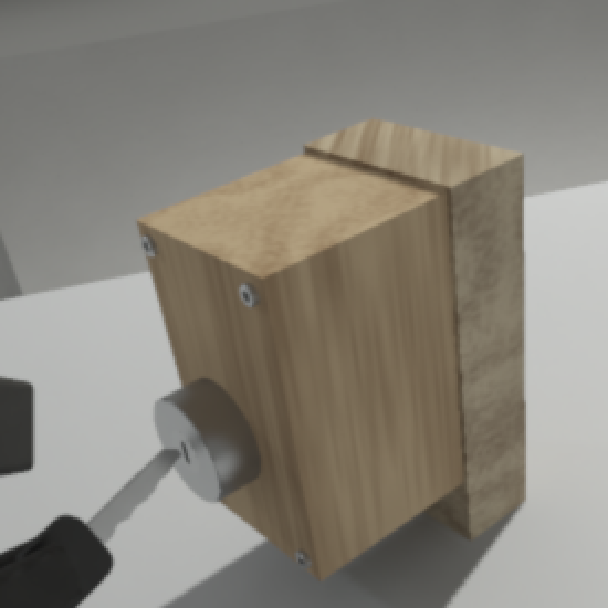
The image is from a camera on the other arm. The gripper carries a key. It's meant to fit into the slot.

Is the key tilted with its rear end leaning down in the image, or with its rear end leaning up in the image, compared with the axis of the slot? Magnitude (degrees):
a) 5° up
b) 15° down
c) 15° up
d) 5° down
b
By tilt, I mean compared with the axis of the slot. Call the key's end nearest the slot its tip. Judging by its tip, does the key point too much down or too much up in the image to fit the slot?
up
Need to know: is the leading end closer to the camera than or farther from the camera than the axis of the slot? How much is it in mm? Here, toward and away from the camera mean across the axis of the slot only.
Closer, 1 mm
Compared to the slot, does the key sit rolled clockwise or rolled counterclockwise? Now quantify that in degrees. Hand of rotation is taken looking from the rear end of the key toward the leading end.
Unclear from this view: somewhere between 11° counterclockwise and 51° counterclockwise. A closer look or another angle would help.
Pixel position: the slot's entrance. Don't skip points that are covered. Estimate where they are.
x=185, y=452
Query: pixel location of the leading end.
x=178, y=451
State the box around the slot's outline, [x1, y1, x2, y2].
[180, 440, 190, 464]
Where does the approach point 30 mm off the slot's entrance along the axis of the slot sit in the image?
x=85, y=507
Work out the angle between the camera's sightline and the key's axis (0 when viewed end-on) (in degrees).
72°
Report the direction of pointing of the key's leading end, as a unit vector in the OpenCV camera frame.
[0.59, -0.67, 0.46]
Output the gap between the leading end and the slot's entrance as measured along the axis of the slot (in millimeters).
2 mm
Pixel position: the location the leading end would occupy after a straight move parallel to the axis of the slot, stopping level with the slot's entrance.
x=184, y=448
